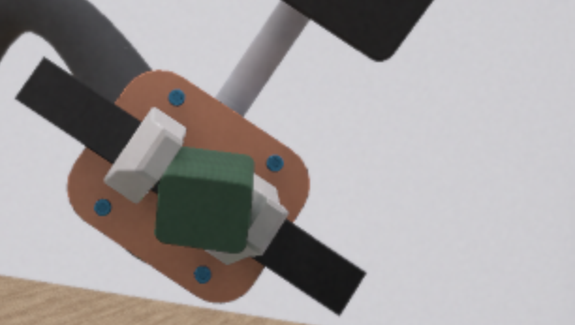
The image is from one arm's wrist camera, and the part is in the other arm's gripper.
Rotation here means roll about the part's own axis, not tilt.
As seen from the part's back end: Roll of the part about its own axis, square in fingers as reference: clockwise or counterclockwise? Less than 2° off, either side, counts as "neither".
Clockwise

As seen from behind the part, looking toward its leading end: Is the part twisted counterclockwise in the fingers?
No

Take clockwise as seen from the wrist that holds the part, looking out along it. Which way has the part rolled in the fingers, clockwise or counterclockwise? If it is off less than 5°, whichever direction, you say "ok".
Clockwise
